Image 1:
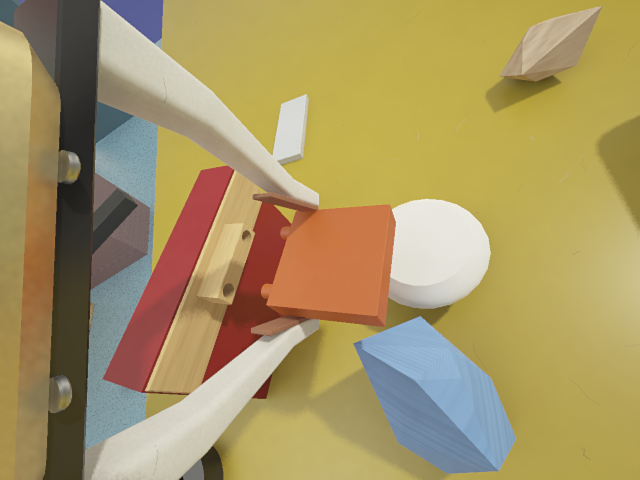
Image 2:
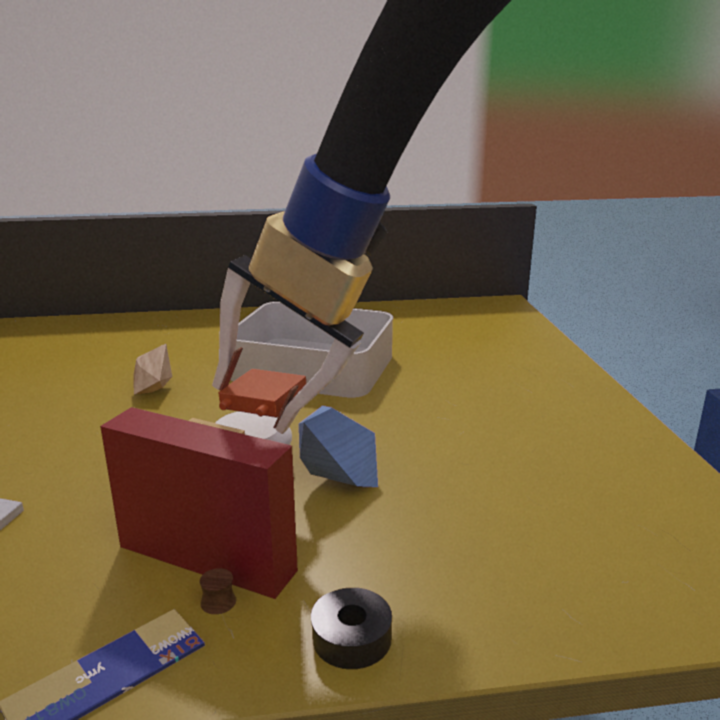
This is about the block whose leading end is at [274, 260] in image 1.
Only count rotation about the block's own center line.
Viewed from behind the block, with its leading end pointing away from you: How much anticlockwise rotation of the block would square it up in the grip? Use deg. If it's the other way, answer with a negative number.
28.8
